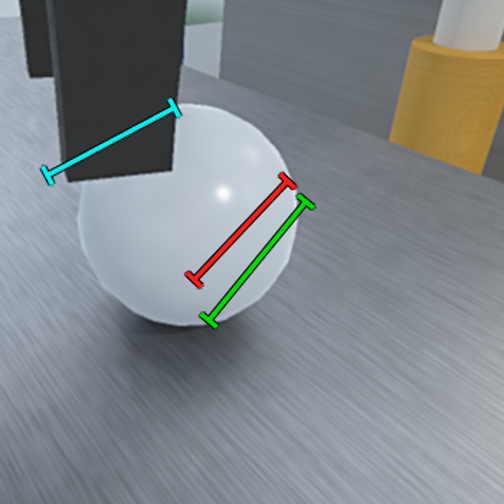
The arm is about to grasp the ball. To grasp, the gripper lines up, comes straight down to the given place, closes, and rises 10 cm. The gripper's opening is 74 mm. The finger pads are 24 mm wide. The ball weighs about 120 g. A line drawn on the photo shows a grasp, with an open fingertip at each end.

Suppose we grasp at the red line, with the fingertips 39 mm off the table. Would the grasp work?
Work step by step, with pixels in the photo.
Open fingertips: (194, 279) and (287, 181)
Way in: clear.
The fingers overlap it by 31 mm from their tips.
Width at the pads: 68 mm
Once gripped, the pads press on it about 20° from head-on.
Weight: about 120 g
Center of mass: (186, 216), 22 mm horizontally from the middle of where it's gripped
The pads can hold that.
Answer: Yes.
